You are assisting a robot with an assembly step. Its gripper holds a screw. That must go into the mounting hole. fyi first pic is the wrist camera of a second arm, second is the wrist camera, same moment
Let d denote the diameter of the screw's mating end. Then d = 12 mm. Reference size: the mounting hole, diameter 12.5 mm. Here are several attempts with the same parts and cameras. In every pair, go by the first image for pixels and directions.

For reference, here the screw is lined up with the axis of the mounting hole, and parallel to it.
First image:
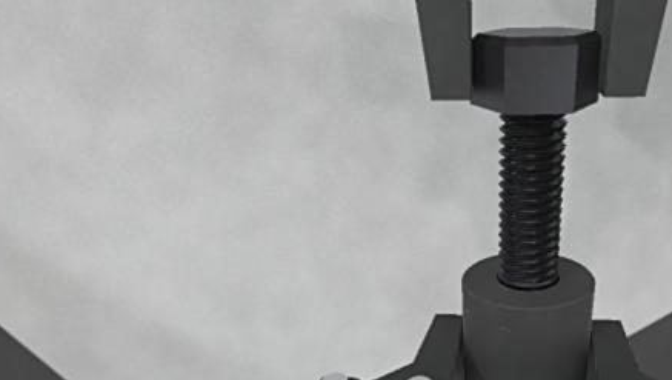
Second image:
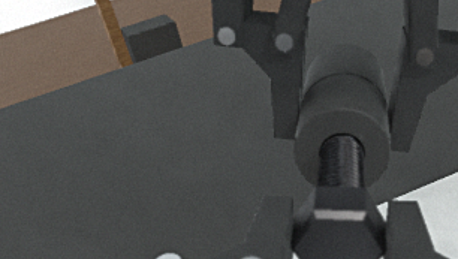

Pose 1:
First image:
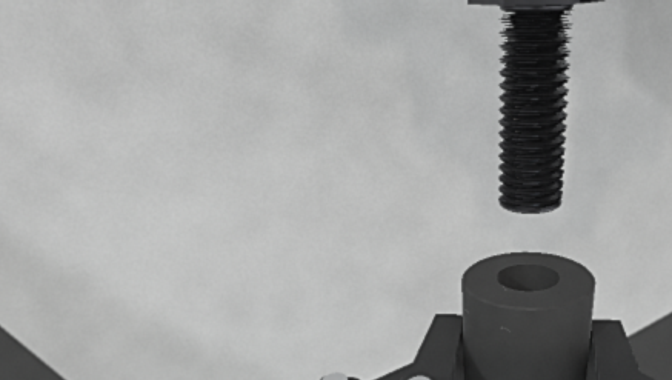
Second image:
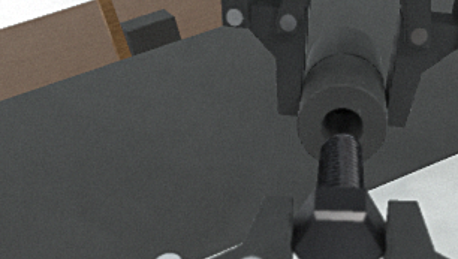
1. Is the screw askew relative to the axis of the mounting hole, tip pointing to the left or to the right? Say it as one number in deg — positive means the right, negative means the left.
0
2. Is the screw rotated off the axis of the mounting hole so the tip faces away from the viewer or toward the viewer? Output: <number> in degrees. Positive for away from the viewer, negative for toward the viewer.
0
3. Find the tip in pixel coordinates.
x=530, y=204
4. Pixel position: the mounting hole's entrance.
x=528, y=277

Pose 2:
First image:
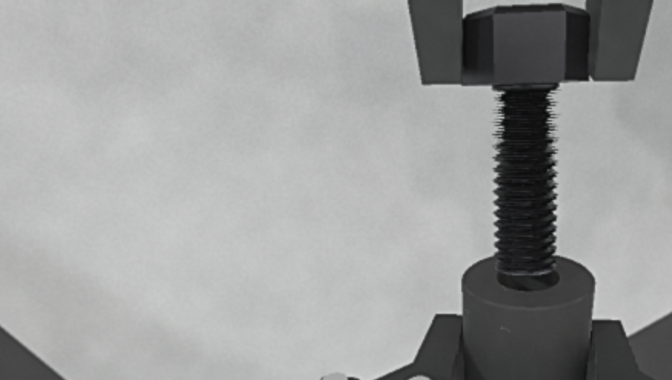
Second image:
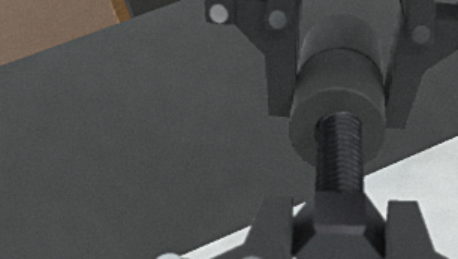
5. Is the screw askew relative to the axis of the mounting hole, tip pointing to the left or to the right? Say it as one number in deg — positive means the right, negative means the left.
2
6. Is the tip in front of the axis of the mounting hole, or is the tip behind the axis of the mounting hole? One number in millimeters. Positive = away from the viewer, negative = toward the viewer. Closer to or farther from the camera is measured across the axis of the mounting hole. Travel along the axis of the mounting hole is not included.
-4
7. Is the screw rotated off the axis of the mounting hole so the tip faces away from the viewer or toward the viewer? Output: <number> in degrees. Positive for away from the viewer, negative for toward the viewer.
-9
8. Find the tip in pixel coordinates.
x=525, y=269
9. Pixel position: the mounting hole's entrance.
x=528, y=277

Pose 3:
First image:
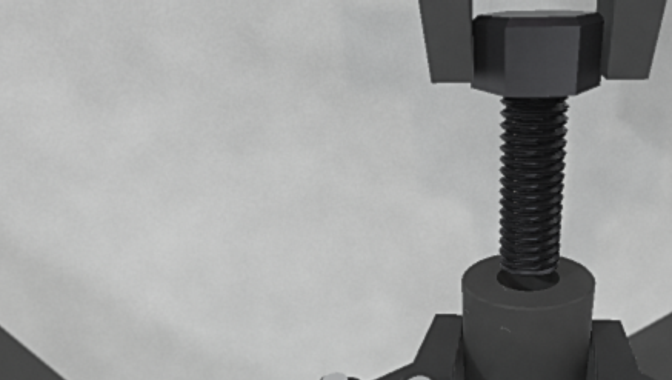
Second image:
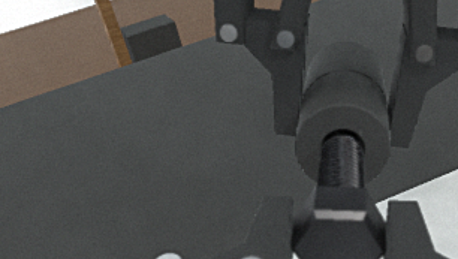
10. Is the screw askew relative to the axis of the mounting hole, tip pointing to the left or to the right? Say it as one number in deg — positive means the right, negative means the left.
0
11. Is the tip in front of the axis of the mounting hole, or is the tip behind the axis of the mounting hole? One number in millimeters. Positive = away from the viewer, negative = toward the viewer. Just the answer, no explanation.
0
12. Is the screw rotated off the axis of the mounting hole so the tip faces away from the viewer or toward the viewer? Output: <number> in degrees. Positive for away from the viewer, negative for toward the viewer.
0
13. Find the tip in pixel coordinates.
x=528, y=264
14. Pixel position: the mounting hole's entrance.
x=528, y=277
